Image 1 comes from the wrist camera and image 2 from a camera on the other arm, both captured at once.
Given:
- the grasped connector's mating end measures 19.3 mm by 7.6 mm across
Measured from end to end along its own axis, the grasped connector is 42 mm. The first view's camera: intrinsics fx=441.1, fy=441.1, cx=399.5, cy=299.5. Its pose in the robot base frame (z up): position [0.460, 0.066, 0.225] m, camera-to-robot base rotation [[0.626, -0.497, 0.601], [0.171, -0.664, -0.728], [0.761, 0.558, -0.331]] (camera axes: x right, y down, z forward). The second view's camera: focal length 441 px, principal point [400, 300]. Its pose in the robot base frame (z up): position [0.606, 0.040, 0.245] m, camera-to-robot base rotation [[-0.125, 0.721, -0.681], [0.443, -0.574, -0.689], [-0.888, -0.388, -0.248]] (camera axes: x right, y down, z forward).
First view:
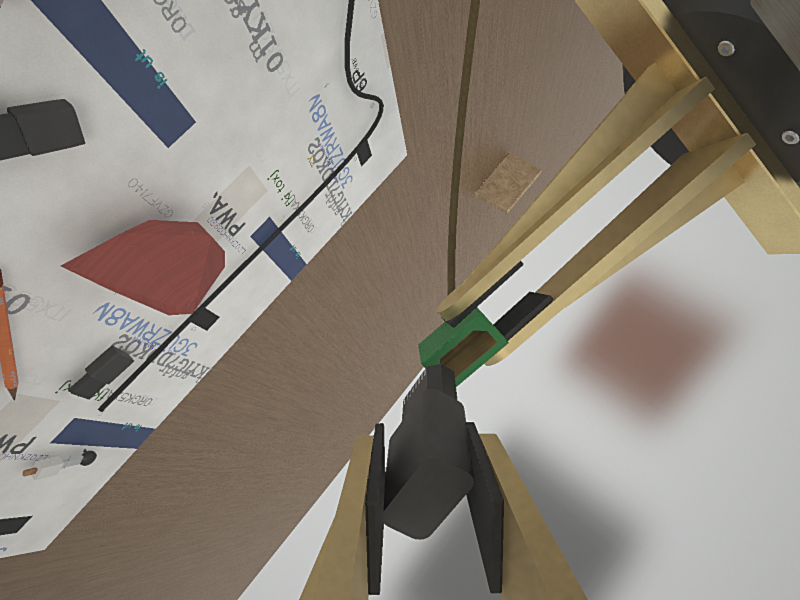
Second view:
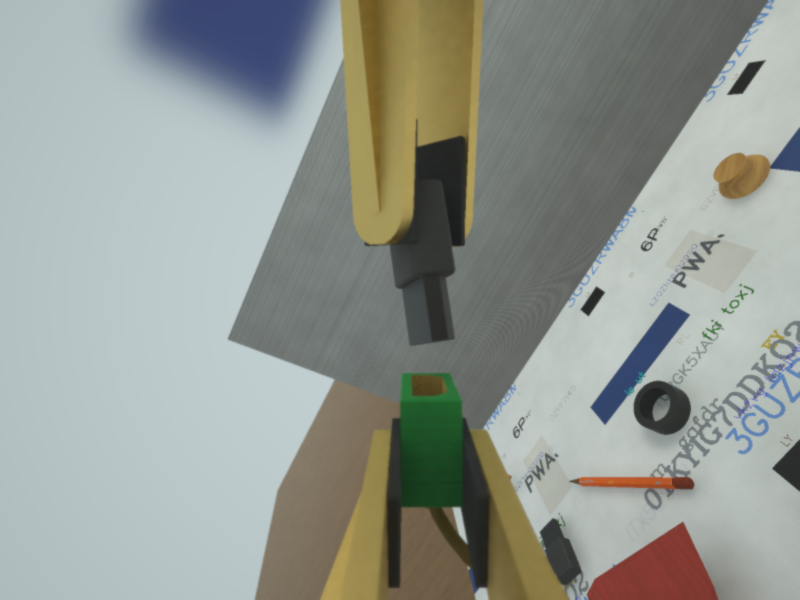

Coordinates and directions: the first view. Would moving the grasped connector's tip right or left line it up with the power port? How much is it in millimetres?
Right, 15 mm
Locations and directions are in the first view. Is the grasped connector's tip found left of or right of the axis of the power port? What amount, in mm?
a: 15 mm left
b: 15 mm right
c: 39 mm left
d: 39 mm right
a
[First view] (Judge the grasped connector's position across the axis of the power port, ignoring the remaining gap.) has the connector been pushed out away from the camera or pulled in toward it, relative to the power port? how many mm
pushed out away from the camera, 4 mm
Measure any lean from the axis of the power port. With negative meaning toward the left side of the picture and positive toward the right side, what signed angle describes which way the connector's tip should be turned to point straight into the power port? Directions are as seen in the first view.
-7°
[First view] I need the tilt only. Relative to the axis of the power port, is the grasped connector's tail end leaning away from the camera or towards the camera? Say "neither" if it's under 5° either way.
Away
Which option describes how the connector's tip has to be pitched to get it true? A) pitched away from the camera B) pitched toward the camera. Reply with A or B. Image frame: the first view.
A
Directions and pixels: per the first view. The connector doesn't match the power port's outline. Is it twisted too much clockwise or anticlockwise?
anticlockwise
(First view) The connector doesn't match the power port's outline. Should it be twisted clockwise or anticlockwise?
clockwise
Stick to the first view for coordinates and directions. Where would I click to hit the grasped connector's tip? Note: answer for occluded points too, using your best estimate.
[425, 388]
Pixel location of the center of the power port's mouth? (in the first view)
[465, 353]
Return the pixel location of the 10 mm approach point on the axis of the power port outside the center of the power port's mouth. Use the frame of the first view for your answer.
[470, 363]
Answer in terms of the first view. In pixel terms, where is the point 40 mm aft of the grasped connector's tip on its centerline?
[426, 491]
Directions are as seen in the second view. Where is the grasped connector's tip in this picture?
[432, 342]
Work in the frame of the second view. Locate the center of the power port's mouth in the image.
[428, 384]
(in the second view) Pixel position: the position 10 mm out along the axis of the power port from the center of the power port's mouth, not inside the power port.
[427, 343]
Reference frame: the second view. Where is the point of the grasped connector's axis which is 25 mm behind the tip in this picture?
[420, 254]
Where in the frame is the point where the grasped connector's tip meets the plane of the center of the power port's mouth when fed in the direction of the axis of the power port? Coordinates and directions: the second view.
[433, 370]
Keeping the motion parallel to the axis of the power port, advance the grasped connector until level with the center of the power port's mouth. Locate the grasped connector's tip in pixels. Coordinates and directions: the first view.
[424, 379]
